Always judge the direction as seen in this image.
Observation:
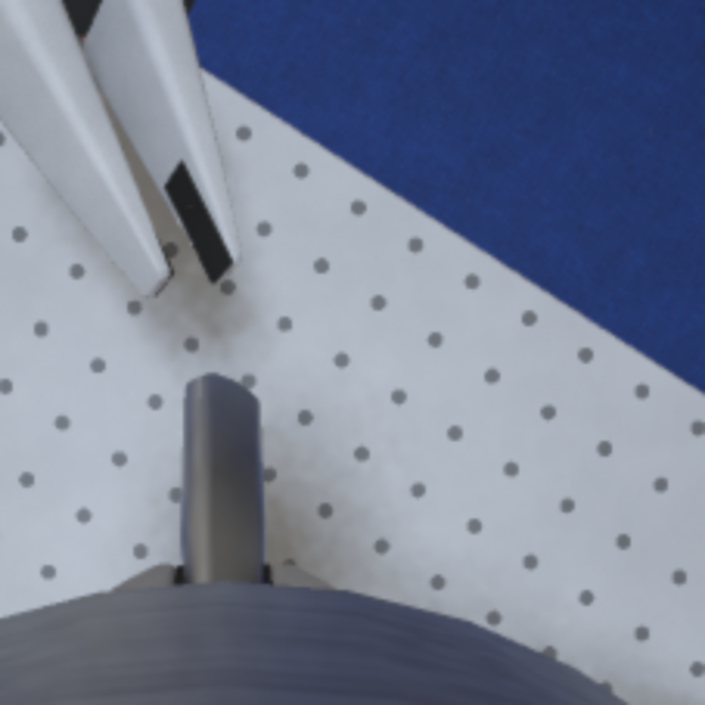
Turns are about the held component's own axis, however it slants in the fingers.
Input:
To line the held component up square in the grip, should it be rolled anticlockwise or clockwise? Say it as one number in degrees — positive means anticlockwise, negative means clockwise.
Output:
29
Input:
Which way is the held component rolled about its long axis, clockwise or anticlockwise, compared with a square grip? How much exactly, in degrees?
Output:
29° clockwise
